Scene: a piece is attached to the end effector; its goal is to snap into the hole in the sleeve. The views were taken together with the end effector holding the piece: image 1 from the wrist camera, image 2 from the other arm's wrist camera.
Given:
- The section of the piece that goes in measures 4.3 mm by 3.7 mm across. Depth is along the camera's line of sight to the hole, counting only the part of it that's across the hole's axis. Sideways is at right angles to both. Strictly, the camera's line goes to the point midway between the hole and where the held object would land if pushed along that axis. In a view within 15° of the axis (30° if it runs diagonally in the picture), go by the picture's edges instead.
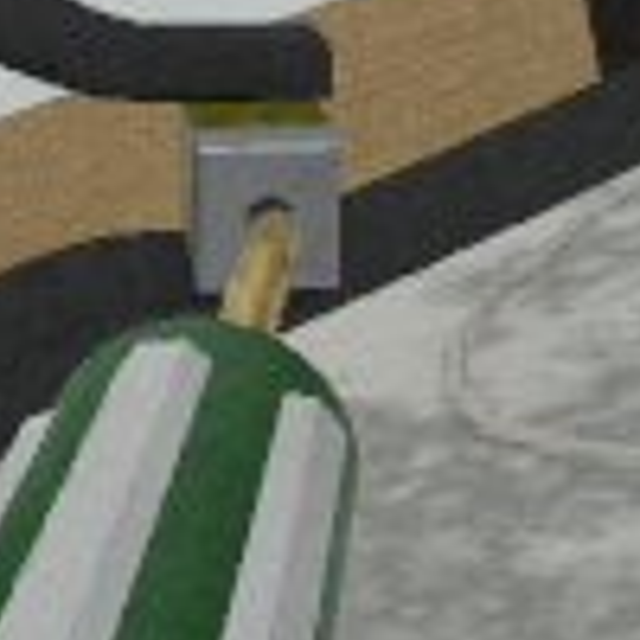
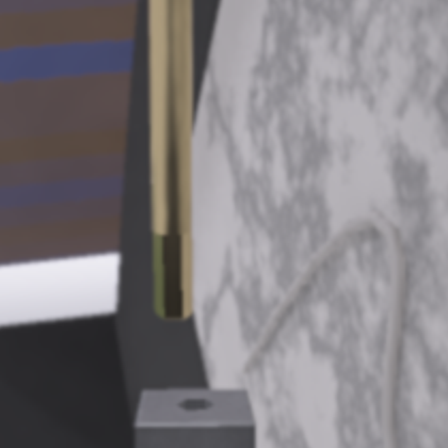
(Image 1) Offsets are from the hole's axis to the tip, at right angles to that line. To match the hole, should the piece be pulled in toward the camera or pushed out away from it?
Pushed out
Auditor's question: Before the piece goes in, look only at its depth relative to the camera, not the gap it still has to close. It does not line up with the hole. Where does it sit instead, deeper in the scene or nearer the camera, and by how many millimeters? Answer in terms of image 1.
Nearer the camera, 2.4 mm
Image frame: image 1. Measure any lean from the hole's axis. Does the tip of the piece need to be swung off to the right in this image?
No.
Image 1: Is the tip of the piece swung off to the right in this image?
Yes.
